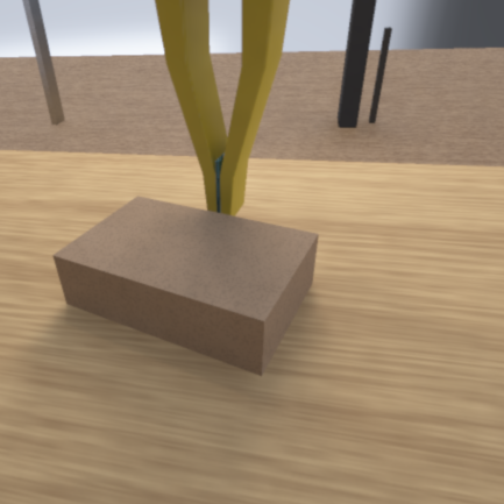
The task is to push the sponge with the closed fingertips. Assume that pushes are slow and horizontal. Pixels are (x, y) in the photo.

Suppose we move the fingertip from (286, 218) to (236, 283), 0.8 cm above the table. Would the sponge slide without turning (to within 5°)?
No.
